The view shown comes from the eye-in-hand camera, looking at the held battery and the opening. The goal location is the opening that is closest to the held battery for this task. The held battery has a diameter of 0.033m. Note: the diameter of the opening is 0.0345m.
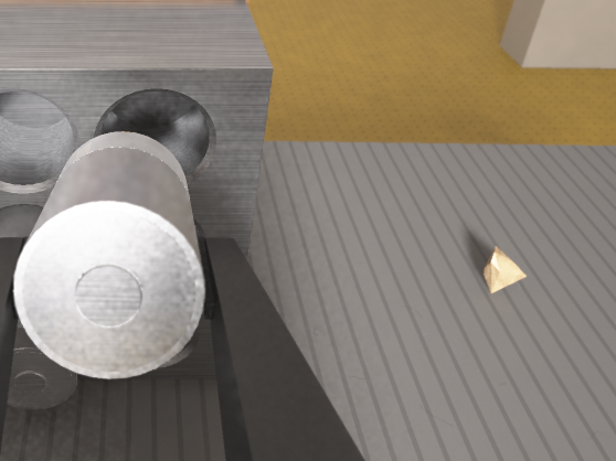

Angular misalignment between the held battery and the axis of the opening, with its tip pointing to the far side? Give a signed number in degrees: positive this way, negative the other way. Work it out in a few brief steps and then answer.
If it were straight, the held battery would be seen about 36° from end-on
It's seen about 16° from end-on
Its tail end leans 36 - 16 = 20° to the near side, so its tip points to the far side
Final answer: 20
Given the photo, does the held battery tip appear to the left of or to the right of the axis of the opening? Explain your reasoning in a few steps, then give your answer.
Tip at [122, 194], opening at [154, 143]
Gap along the axis ≈ 42.8 mm
Pushed straight in, it lands at [122, 112]
Its miss has a component of 31.0 px left
Scale that way ≈ 3.24 px/mm
Offset = 31.0 / 3.24 = 9.6 mm
Final answer: left
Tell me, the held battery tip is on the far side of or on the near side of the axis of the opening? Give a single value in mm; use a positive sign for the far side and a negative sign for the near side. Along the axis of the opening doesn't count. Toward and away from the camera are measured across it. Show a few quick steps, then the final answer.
Tip at [122, 194], opening at [154, 143]
Gap along the axis ≈ 42.8 mm
Pushed straight in, it lands at [122, 112]
Its miss has a component of 32.1 px to the near side
Scale that way ≈ 2.8 px/mm
Offset = 32.1 / 2.8 = 11.5 mm
Final answer: -11.5
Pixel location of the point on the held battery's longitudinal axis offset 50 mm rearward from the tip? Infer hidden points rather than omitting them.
[112, 269]
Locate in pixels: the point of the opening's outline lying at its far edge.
[156, 188]
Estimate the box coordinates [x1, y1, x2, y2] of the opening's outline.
[100, 95, 209, 188]
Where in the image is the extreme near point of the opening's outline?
[153, 94]
